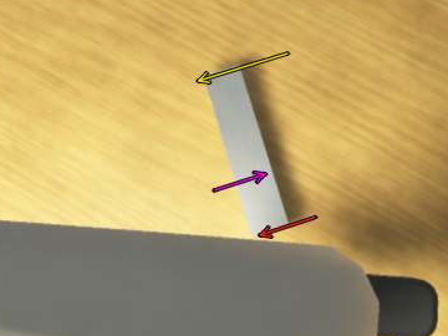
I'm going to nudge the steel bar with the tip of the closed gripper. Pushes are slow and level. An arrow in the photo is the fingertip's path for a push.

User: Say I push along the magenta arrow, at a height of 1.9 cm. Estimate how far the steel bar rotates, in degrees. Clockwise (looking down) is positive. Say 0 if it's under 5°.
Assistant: -27
